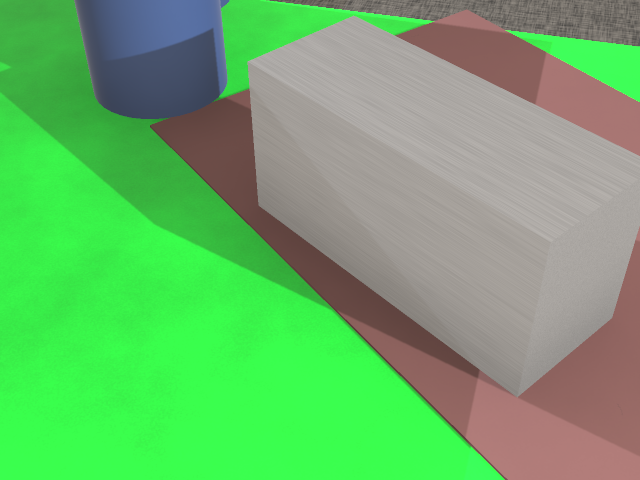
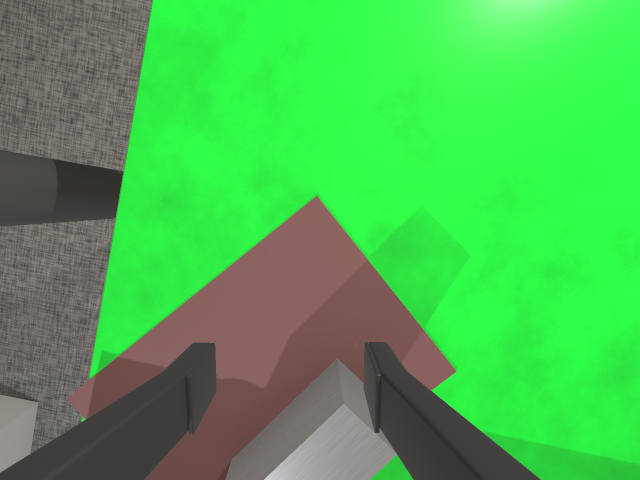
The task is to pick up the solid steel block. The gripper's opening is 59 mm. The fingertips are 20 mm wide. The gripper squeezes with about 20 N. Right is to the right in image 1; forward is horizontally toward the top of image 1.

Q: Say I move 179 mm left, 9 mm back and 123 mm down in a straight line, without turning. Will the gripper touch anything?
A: Yes.
